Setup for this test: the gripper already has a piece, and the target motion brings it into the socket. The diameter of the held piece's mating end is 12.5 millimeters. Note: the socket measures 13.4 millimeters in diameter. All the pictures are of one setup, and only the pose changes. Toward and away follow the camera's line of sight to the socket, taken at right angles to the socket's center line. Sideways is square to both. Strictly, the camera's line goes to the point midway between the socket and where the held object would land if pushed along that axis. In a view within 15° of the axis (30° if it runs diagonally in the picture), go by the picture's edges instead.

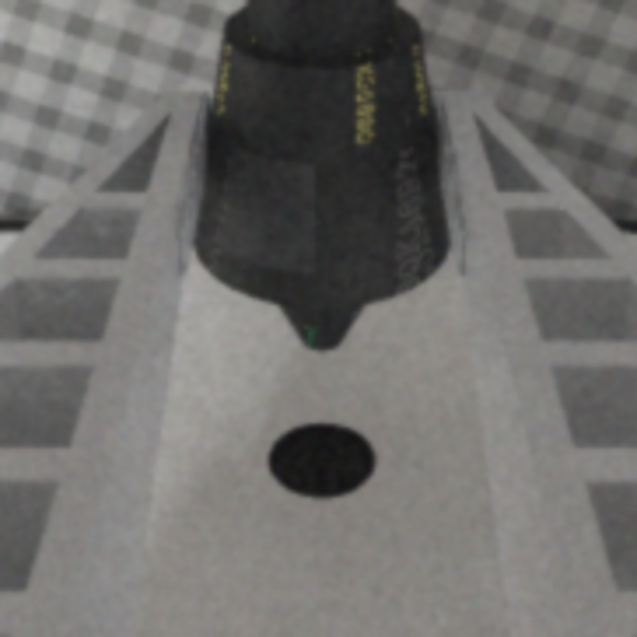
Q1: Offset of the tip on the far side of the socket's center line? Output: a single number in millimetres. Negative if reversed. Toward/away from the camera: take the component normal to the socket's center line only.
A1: 0
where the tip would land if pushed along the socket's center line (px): (322, 459)

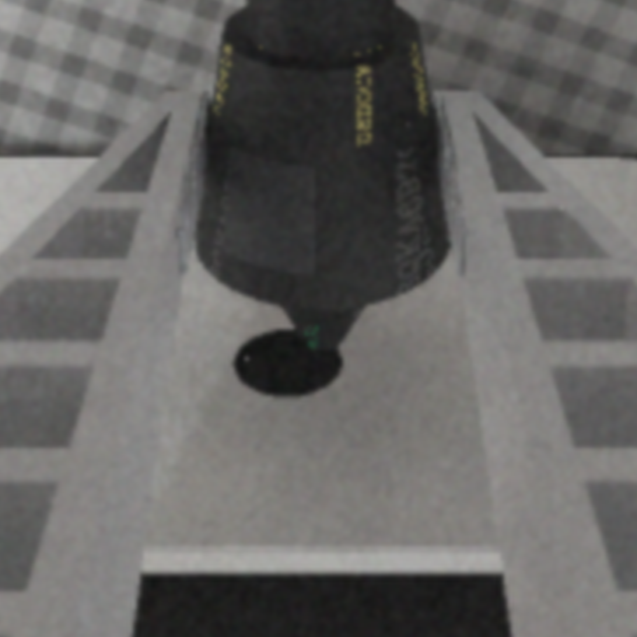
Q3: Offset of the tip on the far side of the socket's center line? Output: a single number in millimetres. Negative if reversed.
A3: -3
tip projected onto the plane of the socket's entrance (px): (323, 375)

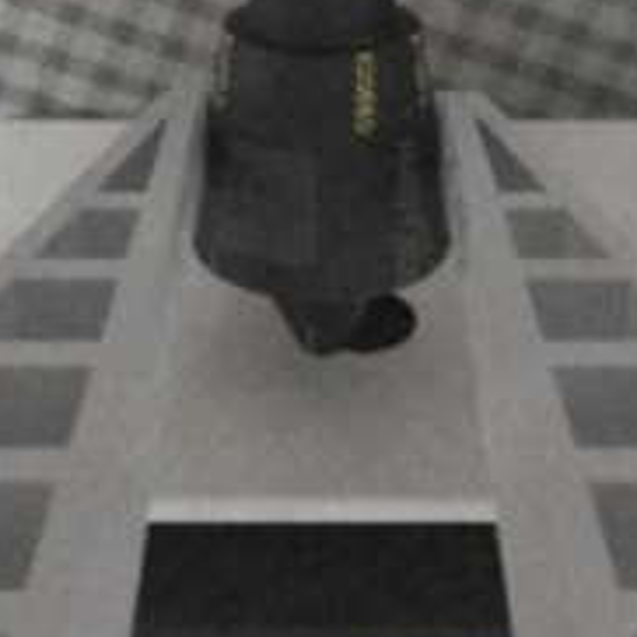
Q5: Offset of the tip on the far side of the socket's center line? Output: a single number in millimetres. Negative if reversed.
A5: -6
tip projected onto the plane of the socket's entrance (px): (321, 346)

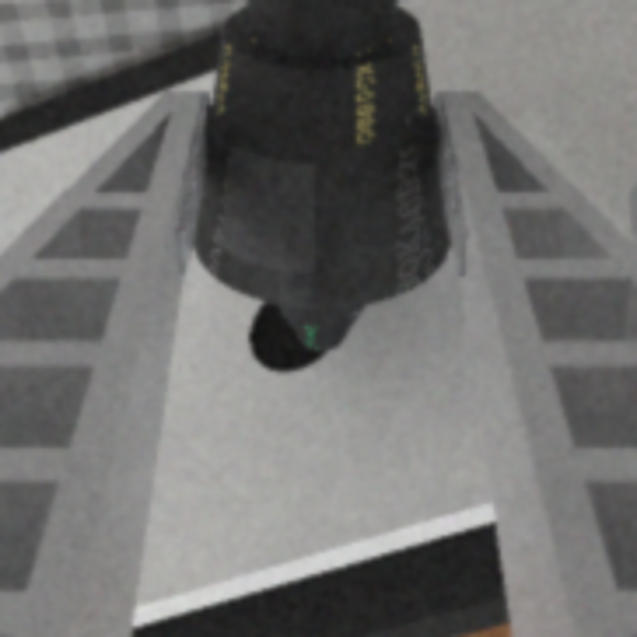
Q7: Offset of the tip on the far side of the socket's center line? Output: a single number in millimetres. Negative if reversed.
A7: -7
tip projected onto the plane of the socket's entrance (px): (330, 349)

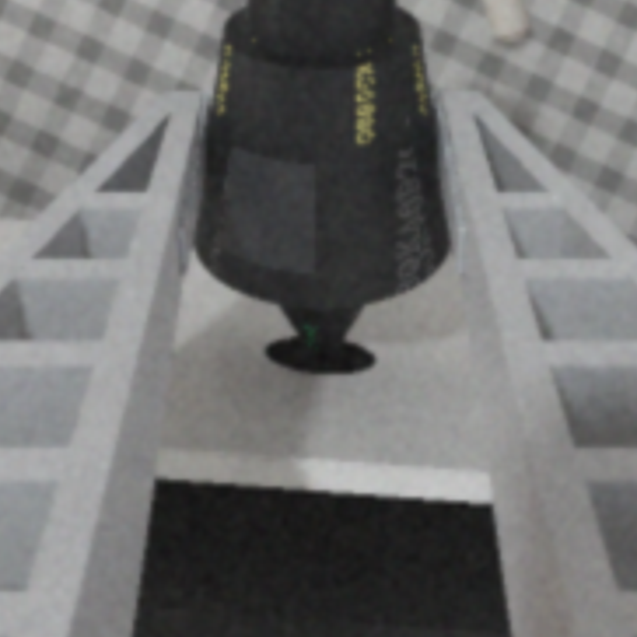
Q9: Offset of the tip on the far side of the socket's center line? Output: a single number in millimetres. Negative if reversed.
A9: 0
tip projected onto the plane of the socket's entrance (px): (320, 355)

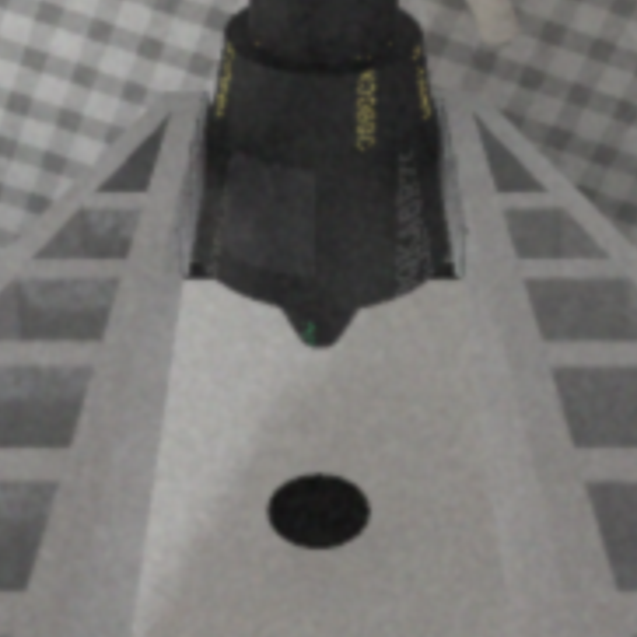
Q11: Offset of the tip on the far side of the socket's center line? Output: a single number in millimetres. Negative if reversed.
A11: -3
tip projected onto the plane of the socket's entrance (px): (319, 527)
